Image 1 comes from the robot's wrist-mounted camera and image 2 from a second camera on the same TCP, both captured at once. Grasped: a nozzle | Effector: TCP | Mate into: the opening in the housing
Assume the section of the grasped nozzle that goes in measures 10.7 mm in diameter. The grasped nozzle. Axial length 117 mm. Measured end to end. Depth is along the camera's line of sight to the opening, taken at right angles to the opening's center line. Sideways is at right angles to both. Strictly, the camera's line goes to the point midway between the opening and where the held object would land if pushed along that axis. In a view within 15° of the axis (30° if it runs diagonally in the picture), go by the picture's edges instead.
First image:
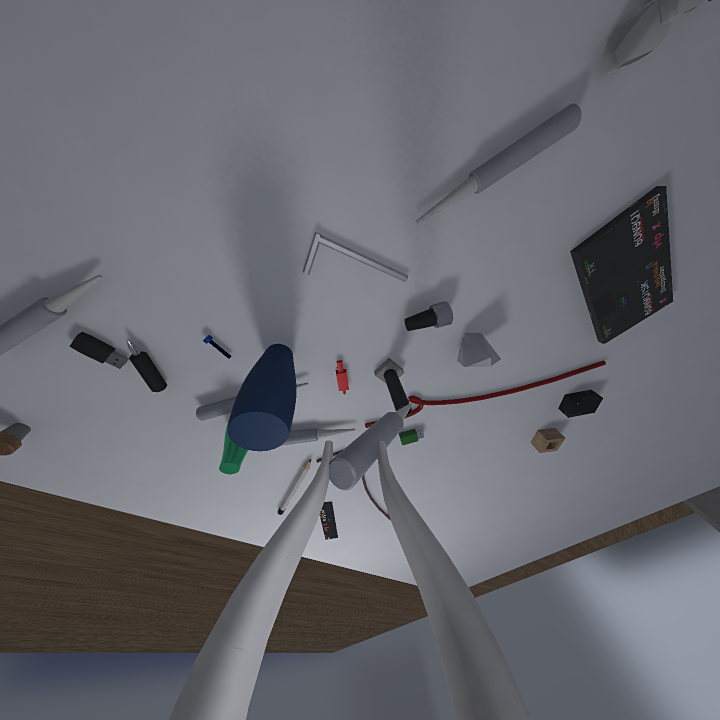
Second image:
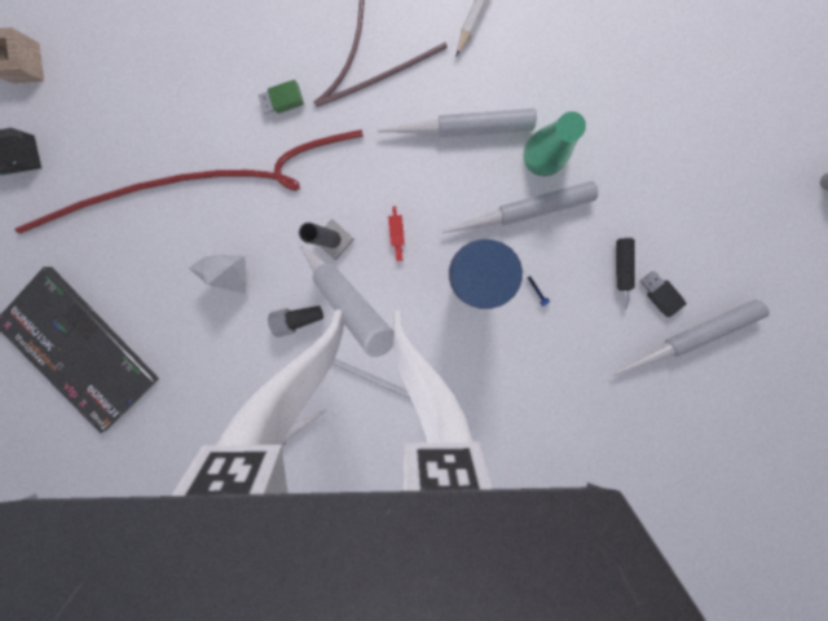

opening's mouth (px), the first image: [404, 411]
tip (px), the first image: [411, 404]
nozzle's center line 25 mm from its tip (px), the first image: [402, 412]
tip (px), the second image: [301, 246]
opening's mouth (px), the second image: [308, 232]
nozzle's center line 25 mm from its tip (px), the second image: [313, 261]
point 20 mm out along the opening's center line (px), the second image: [297, 229]
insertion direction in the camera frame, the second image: [0.07, -0.11, 0.99]
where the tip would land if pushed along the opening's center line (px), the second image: [301, 246]
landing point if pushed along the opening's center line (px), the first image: [410, 403]
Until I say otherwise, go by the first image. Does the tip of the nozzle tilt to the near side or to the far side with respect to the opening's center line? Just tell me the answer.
far side
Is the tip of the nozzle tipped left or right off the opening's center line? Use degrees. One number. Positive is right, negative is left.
21.1
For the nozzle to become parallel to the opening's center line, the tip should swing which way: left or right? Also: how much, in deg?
21.1 deg left
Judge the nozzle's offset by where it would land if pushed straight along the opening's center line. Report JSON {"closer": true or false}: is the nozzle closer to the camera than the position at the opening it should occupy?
{"closer": true}
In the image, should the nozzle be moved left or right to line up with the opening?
Left
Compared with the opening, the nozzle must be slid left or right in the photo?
Left
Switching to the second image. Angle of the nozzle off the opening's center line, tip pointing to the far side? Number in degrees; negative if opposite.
40.1
